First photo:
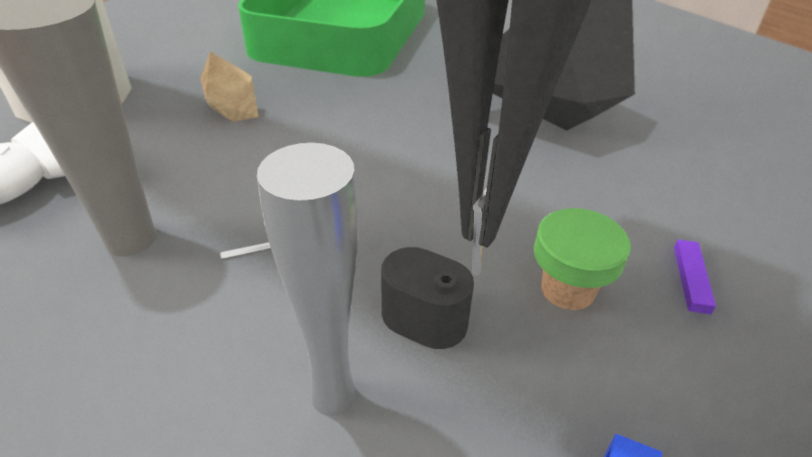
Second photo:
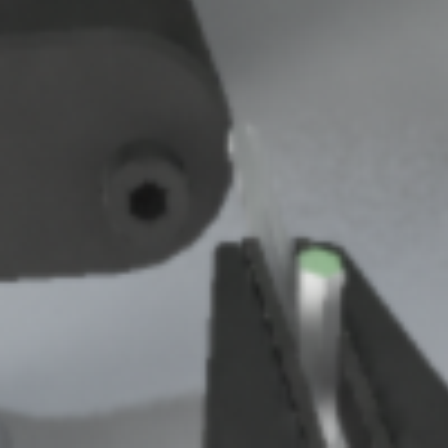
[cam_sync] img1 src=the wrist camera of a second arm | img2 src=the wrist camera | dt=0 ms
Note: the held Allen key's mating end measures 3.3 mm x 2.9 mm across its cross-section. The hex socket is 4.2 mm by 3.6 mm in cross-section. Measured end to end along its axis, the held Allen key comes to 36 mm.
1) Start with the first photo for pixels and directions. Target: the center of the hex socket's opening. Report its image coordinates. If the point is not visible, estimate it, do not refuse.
(446, 278)

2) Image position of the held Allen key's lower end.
(476, 272)

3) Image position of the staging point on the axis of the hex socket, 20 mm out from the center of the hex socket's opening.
(450, 239)

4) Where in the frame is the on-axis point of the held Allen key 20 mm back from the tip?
(478, 236)

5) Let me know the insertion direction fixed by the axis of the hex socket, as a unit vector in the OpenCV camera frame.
[-0.02, 0.74, 0.67]

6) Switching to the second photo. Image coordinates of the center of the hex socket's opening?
(149, 203)

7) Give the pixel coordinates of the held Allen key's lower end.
(243, 136)

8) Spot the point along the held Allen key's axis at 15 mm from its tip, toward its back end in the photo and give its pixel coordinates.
(269, 240)

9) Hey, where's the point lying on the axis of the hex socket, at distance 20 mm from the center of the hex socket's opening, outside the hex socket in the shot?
(177, 327)

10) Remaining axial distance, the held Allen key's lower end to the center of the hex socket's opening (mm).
1.8 mm

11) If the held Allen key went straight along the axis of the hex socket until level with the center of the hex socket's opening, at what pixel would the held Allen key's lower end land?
(240, 127)

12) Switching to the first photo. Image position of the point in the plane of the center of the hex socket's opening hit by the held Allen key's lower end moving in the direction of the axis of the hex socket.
(476, 275)

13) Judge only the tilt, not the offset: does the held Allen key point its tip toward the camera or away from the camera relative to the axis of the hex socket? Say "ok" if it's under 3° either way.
Away

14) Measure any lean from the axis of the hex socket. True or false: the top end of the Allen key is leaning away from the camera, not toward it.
False

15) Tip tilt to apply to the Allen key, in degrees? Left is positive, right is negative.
+4°

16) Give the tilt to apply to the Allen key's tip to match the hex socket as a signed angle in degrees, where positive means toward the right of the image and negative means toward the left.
-4°

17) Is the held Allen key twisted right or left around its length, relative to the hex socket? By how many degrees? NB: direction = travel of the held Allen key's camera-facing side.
Hard to tell from this view: probably between 8° left and 22° right. I'd look again from closer, or from another side.

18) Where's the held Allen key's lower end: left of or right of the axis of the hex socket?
Right

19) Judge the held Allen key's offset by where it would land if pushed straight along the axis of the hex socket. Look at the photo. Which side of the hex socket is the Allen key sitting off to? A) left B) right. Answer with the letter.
B

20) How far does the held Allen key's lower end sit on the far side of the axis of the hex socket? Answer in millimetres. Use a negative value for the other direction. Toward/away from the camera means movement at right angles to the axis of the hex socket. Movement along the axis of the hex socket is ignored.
3.3
